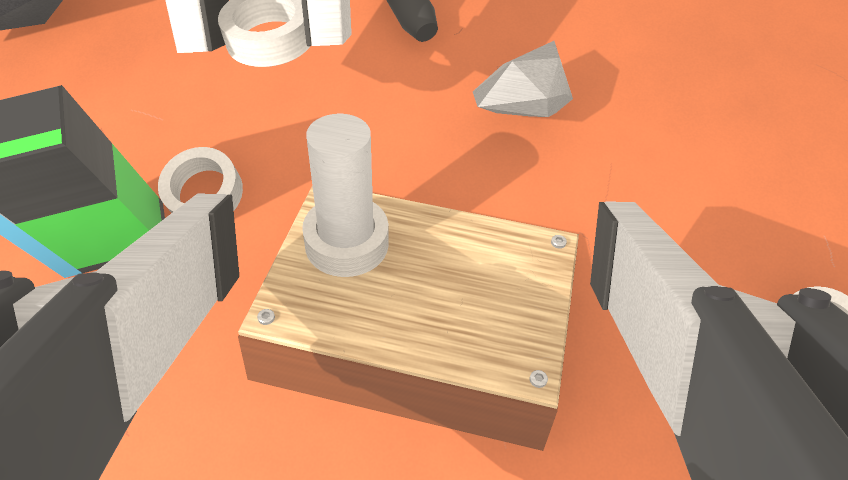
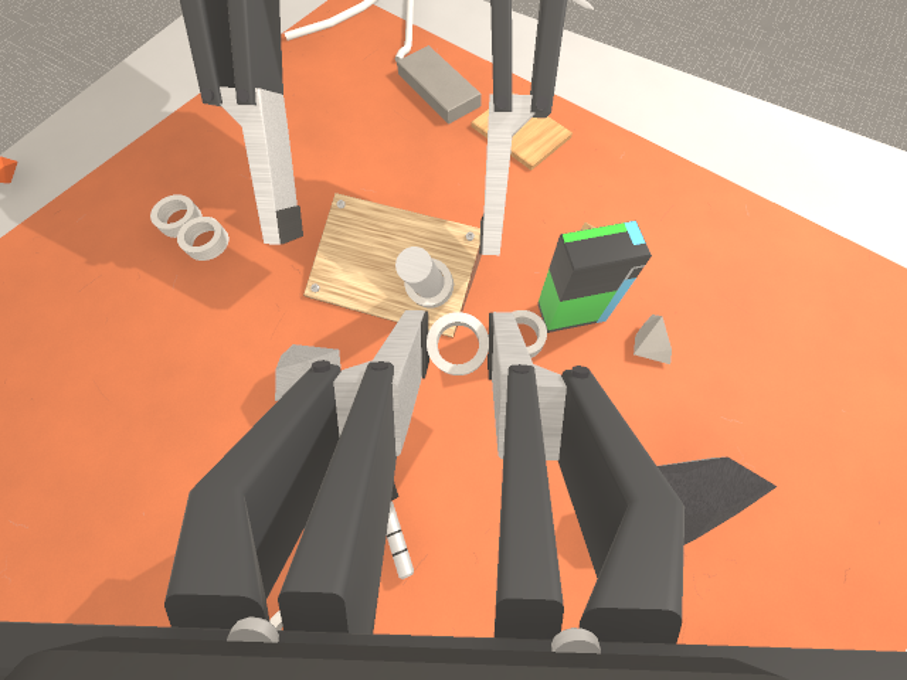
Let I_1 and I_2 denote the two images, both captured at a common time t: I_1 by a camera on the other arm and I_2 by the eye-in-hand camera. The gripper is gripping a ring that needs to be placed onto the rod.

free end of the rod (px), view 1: [338, 133]
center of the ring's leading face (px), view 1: [271, 39]
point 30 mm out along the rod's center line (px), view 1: [329, 20]
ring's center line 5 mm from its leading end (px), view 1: [266, 23]
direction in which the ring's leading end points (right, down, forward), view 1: [0.04, 0.61, 0.79]
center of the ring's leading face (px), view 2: [458, 345]
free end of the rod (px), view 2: [413, 264]
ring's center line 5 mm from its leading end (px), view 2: [458, 344]
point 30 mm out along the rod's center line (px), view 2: [394, 242]
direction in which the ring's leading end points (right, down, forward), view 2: [0.02, 0.15, 0.99]
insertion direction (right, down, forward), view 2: [0.10, 0.09, 0.99]
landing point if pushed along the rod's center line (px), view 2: [459, 346]
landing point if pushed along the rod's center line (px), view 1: [272, 51]

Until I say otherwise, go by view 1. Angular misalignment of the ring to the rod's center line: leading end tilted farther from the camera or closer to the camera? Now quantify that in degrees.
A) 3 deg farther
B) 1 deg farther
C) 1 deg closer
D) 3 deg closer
A

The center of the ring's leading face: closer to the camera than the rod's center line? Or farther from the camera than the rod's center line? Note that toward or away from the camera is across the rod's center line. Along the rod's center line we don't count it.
farther

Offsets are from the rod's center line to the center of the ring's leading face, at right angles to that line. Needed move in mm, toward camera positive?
36.4 mm

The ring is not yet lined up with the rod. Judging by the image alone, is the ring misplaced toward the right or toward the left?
Toward the left

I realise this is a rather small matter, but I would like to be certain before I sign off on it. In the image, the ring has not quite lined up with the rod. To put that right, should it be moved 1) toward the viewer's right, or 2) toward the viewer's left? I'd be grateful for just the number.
1

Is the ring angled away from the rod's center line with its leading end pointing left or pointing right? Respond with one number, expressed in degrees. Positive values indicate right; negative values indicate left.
5

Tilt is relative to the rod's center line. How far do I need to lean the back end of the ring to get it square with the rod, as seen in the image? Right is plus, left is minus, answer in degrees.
5°

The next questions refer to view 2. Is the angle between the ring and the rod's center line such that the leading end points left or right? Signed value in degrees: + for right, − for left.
-5
